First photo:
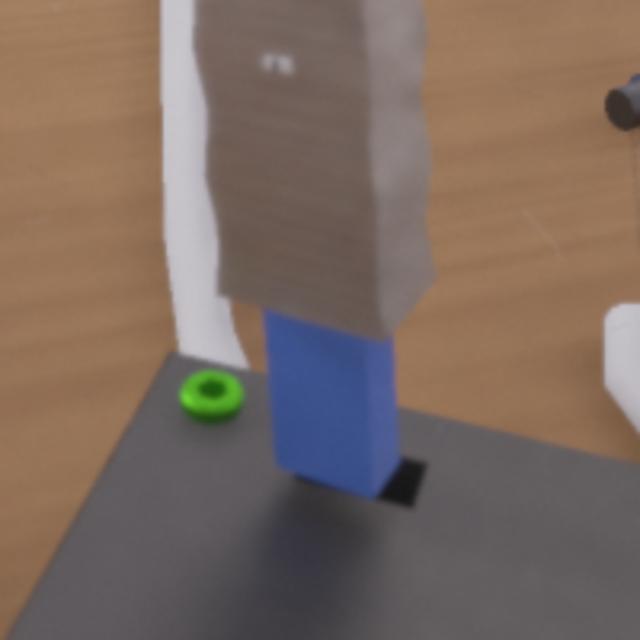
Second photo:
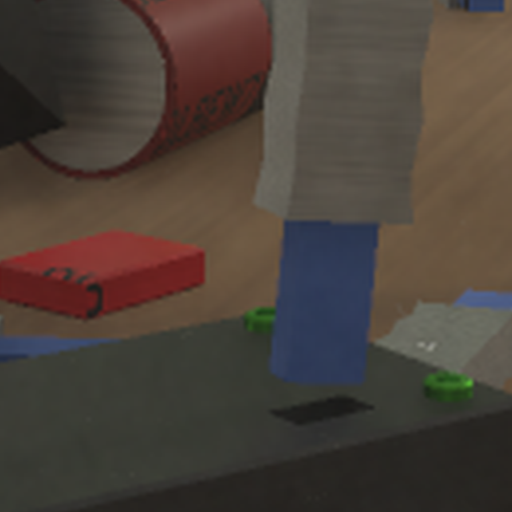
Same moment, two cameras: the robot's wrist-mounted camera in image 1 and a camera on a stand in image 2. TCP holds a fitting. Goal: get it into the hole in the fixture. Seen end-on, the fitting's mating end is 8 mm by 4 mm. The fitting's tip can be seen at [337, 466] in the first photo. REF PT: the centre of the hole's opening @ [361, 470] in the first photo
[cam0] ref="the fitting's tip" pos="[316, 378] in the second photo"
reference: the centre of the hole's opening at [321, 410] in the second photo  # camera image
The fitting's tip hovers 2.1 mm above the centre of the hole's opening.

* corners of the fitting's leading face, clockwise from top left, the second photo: [271, 373], [344, 374], [361, 383], [287, 382]
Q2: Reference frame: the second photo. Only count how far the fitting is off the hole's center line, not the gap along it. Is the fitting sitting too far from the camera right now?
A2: Yes
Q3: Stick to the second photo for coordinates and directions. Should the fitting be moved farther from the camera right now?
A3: No
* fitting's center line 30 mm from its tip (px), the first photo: [313, 99]
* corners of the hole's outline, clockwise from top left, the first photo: [311, 433], [429, 462], [413, 510], [292, 478]
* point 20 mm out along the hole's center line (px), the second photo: [320, 196]
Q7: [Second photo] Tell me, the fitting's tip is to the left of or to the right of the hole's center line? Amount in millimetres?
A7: left, 0.5 mm
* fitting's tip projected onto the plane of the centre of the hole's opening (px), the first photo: [335, 489]
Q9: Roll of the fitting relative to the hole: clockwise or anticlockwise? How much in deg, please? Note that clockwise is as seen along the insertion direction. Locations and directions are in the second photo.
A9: clockwise, 13.2°
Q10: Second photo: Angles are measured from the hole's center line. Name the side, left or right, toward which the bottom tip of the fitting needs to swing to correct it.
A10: right
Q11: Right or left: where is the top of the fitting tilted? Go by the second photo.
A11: right
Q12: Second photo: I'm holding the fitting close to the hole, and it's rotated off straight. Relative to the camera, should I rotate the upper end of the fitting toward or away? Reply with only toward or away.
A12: toward
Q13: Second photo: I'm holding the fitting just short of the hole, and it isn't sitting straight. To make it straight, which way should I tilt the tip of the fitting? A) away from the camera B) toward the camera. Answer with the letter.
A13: A
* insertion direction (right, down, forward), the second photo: [0.01, 1.00, 0.03]
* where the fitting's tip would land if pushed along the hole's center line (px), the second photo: [316, 401]
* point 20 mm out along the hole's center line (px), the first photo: [383, 246]
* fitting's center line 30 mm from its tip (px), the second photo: [348, 58]
